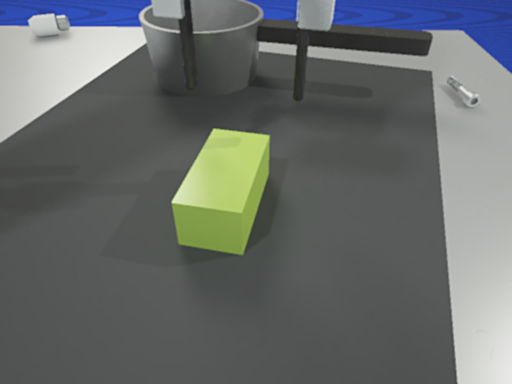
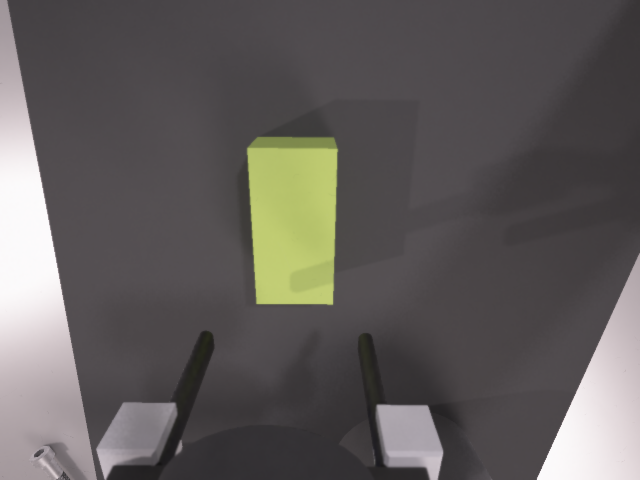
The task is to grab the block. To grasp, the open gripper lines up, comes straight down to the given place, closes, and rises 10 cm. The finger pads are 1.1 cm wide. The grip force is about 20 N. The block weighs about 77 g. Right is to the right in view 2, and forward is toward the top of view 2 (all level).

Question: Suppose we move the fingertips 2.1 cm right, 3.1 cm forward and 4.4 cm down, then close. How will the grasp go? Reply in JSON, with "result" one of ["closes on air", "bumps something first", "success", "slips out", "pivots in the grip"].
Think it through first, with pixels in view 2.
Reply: Open fingertips: (271, 231) and (393, 233)
Their height above the table: 1.6 cm
Way in: a finger hits the block at (262, 235).
Answer: {"result": "bumps something first"}

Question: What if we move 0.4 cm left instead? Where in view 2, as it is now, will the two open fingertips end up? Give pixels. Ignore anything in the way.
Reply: (204, 340) and (348, 342)

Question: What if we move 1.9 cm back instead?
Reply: (219, 376) and (356, 377)

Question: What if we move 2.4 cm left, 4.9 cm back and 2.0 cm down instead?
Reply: (186, 395) and (303, 396)

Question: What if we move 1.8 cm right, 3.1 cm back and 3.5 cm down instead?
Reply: (270, 345) and (383, 347)

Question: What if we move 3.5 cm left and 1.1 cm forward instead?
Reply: (124, 317) and (272, 319)

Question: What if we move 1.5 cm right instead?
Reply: (251, 339) and (394, 341)

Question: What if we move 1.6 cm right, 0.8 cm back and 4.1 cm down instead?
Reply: (264, 304) and (379, 306)
